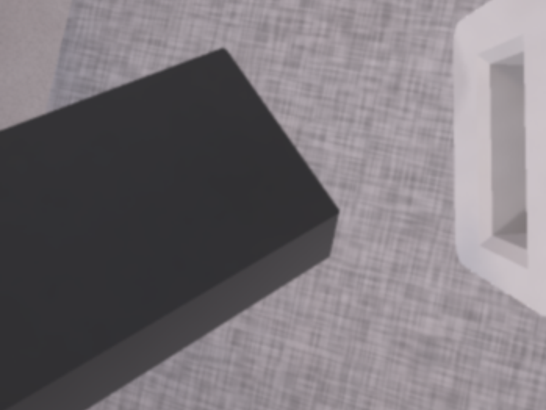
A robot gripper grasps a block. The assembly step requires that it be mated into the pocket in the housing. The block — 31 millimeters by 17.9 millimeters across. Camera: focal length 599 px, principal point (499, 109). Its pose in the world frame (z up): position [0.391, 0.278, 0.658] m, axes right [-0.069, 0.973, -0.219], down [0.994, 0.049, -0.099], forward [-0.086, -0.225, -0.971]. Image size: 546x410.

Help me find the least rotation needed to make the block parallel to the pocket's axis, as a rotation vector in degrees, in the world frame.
[14, -13, -23]
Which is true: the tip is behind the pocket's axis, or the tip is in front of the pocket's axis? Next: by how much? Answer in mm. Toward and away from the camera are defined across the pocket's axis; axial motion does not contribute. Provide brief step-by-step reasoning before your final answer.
Tip at (280, 154), pocket at (499, 149)
Gap along the axis ≈ 35.5 mm
Pushed straight in, it lands at (498, 149)
Its miss has a component of 0.7 px away from the viewer
Scale that way ≈ 2.03 px/mm
Offset = 0.7 / 2.03 = 0.3 mm
=> 0.3 mm behind
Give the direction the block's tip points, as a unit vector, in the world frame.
[-0.51, 0.57, -0.64]
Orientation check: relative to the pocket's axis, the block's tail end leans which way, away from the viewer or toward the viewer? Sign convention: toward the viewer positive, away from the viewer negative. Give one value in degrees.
14
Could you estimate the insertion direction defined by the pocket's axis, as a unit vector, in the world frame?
[-0.09, 0.83, -0.55]
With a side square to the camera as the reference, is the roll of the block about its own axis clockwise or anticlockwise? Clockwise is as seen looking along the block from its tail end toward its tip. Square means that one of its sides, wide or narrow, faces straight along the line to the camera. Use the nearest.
anticlockwise
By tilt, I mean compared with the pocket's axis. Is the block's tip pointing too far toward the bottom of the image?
No
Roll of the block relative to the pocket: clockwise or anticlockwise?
anticlockwise
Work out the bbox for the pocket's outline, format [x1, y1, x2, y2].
[479, 48, 522, 253]
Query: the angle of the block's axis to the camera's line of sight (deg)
77
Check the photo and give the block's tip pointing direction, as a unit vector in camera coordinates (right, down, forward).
[0.73, -0.42, 0.54]
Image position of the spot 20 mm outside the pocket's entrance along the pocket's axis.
(383, 152)
